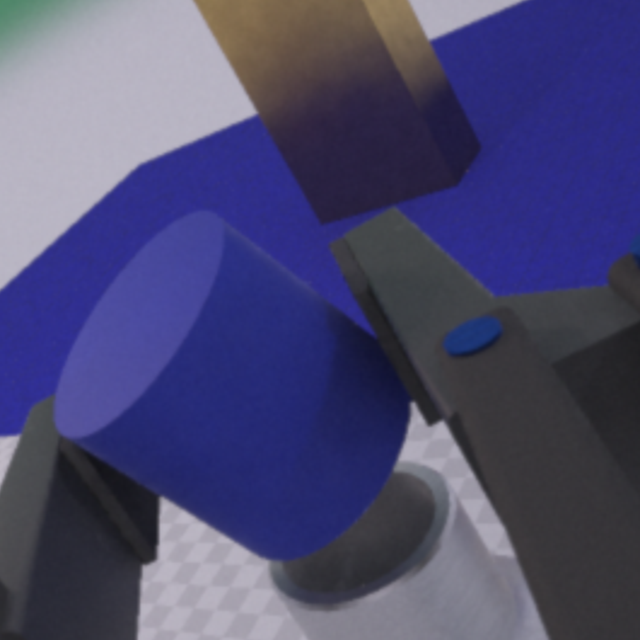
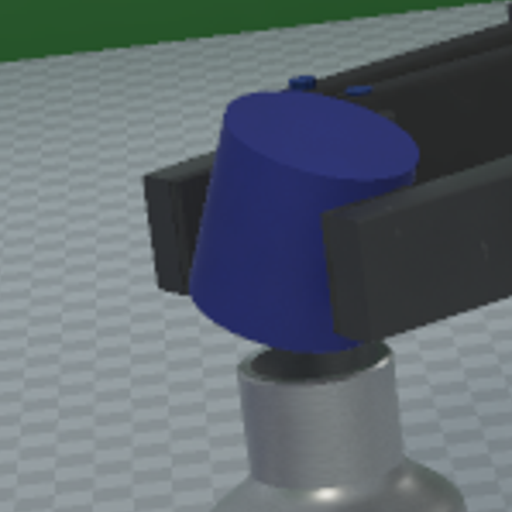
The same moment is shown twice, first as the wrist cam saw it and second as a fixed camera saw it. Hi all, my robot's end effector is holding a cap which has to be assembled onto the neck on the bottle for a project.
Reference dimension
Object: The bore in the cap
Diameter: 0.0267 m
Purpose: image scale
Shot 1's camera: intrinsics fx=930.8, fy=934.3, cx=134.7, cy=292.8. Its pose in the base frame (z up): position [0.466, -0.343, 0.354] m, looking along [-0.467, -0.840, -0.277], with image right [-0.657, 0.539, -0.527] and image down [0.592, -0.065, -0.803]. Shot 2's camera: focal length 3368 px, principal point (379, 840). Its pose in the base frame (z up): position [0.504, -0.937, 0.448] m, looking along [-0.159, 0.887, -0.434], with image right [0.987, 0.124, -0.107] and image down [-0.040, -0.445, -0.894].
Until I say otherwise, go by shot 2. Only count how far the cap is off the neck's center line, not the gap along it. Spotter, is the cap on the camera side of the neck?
Yes
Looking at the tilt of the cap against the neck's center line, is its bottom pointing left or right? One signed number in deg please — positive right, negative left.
-18
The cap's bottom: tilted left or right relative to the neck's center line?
Left
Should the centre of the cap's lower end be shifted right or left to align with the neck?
Right
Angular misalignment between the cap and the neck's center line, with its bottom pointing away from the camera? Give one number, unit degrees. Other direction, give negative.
10
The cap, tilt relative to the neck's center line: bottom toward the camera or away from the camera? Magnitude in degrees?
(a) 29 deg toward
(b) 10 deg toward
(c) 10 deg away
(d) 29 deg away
c
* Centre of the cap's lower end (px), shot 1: (317, 447)
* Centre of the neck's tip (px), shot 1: (355, 528)
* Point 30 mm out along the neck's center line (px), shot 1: (234, 335)
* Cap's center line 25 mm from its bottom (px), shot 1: (164, 341)
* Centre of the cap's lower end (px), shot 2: (282, 306)
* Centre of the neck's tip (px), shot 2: (314, 357)
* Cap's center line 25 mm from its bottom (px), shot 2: (315, 161)
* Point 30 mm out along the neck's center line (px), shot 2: (292, 173)
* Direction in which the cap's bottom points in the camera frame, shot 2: [-0.22, 0.80, 0.56]
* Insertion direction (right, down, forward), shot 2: [0.11, 0.89, 0.43]
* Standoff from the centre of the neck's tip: 10 mm
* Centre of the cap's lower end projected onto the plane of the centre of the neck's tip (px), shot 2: (289, 365)
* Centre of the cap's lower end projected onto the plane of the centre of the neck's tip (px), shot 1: (353, 505)
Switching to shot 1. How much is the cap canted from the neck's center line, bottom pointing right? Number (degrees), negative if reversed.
20
